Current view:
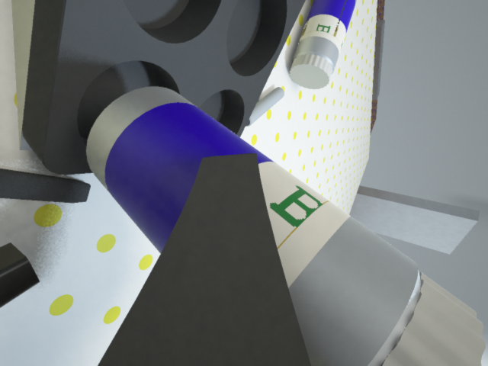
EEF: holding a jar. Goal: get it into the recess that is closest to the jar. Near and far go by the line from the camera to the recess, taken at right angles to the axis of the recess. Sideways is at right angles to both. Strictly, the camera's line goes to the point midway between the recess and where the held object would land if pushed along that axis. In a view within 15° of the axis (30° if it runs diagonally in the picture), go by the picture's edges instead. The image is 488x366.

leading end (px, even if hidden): [145, 139]
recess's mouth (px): [136, 116]
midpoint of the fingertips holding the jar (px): [245, 201]
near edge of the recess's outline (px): [94, 78]
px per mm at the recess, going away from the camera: 1.9
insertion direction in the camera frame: [-0.72, -0.57, 0.41]
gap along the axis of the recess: 16 mm
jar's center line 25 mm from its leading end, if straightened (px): [182, 173]
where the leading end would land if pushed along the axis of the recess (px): [124, 121]

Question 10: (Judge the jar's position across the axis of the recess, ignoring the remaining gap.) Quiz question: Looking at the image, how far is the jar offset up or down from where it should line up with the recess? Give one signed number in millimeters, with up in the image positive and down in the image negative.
-5 mm

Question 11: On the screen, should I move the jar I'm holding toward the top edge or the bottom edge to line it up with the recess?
top

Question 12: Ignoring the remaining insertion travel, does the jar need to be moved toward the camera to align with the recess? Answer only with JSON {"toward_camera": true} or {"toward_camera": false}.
{"toward_camera": false}

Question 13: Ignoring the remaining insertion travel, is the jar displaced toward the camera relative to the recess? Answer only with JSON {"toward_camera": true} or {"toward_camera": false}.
{"toward_camera": true}

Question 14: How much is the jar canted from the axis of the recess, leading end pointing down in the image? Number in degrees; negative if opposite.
0

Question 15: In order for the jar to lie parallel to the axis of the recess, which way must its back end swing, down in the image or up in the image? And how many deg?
0 deg
